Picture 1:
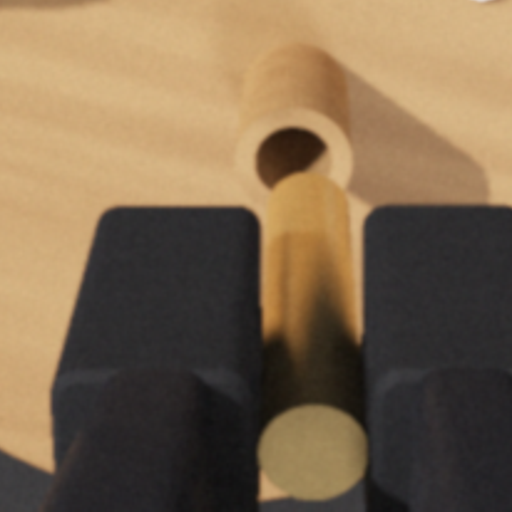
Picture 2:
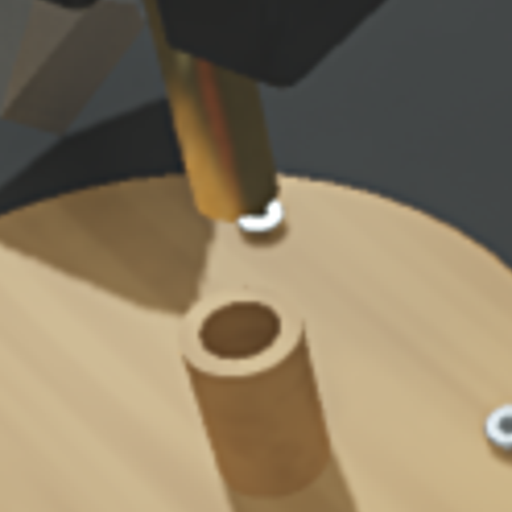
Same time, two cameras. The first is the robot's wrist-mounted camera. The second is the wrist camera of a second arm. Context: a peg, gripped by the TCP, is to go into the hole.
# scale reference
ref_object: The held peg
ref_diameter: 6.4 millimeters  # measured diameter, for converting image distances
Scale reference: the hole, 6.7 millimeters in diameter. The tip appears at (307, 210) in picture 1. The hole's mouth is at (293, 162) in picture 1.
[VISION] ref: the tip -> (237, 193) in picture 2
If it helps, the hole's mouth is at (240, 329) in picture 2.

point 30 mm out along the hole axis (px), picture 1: (288, 347)
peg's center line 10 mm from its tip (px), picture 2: (212, 88)
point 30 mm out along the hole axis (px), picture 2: (157, 27)
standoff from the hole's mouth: 13.7 mm
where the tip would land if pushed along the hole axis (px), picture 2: (269, 318)
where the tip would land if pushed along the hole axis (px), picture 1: (308, 138)
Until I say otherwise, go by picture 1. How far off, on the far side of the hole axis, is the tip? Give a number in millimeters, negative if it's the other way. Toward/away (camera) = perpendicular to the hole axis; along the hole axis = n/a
-2.2
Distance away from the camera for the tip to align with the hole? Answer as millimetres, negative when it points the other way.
2.2
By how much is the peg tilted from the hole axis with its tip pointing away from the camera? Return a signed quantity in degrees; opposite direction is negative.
0
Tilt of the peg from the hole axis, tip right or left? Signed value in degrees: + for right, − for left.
-1
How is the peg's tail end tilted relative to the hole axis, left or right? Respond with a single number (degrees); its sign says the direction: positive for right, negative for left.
1
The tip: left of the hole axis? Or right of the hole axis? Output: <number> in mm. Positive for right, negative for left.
1.2
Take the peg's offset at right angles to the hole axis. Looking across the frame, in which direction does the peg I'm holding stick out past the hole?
To the right.
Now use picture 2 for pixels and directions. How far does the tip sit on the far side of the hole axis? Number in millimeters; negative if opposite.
0.6
